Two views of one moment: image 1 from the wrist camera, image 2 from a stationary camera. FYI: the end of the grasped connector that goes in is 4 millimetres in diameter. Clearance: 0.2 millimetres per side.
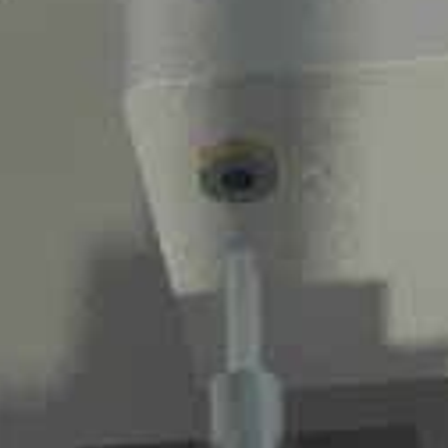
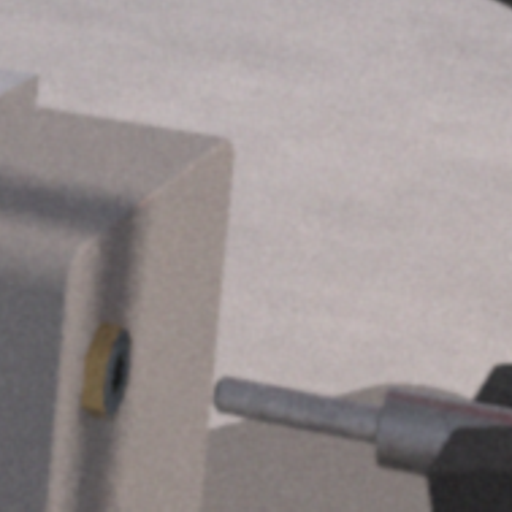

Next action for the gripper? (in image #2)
It's lined up and straight, so push it straight in.
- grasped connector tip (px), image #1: (241, 254)
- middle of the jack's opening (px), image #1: (238, 179)
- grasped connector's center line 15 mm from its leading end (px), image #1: (245, 364)
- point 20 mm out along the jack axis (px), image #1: (243, 320)
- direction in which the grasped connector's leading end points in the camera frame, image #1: [-0.04, -0.92, 0.39]
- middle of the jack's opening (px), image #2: (117, 373)
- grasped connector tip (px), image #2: (216, 393)
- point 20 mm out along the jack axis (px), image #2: (300, 410)
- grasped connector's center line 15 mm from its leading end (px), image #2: (356, 421)
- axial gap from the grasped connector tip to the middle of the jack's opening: 11.0 mm
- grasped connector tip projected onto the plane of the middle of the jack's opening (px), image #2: (117, 373)
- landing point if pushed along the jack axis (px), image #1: (238, 179)
